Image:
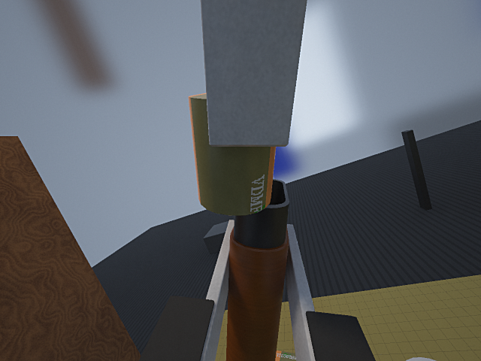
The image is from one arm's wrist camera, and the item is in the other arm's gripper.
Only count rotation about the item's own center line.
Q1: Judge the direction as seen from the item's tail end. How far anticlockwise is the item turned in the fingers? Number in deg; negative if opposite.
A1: -7
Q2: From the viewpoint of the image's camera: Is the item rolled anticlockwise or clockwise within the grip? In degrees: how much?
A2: clockwise, 7°
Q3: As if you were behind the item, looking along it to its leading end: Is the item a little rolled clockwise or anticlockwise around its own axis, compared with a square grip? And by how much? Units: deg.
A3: clockwise, 7°
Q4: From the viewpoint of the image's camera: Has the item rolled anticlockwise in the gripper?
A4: no
